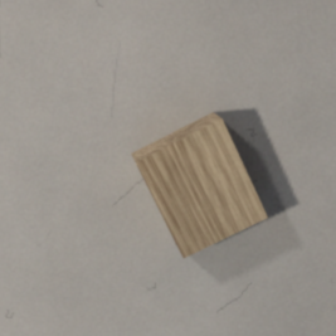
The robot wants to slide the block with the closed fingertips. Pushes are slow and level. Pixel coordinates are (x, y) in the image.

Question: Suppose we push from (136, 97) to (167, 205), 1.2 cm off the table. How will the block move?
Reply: It slides, and turns counterclockwise by about 45° (seen from above).
